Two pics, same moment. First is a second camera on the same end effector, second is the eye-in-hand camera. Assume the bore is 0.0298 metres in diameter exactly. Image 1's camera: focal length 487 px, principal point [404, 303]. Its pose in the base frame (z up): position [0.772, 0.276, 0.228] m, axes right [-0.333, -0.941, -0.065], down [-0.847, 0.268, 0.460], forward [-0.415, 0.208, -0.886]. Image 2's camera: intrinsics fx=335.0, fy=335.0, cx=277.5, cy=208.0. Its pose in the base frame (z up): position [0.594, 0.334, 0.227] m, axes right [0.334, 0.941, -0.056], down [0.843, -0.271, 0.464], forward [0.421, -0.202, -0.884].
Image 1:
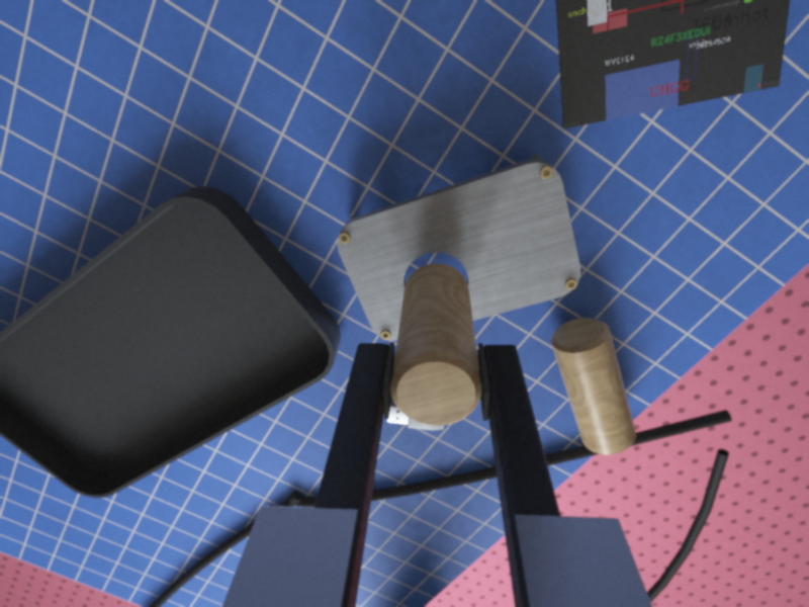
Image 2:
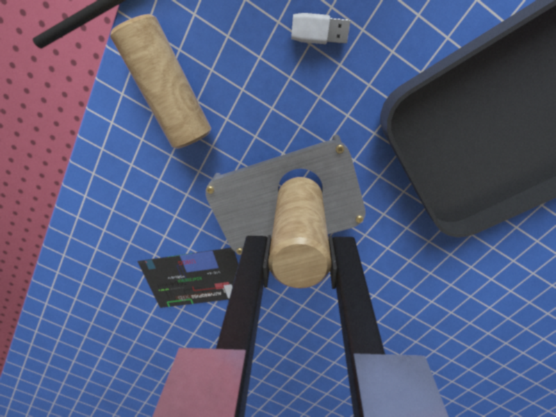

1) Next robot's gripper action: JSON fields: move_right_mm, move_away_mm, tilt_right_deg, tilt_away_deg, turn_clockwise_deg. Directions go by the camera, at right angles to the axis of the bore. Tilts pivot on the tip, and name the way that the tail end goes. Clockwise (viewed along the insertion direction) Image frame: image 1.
{"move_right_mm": -0.3, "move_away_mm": 0.4, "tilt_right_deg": 0, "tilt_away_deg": 0, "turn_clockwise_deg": 0}

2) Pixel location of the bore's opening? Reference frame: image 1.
[436, 282]

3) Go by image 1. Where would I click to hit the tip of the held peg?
[436, 291]

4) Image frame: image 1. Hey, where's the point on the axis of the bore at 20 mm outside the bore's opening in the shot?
[435, 302]

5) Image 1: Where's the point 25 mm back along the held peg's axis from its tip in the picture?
[436, 319]

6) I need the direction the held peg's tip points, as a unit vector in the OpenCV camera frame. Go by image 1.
[0.06, -0.46, 0.88]

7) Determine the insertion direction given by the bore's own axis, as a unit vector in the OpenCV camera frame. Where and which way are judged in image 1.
[0.06, -0.46, 0.89]

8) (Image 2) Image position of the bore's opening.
[300, 189]

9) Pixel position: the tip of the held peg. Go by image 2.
[299, 196]

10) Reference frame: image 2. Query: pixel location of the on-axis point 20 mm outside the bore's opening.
[300, 203]

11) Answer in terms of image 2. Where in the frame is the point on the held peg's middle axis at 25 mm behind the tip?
[299, 215]

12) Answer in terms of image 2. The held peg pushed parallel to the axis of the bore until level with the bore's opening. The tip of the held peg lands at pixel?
[299, 190]

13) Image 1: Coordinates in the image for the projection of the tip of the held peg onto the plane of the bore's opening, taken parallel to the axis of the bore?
[436, 281]
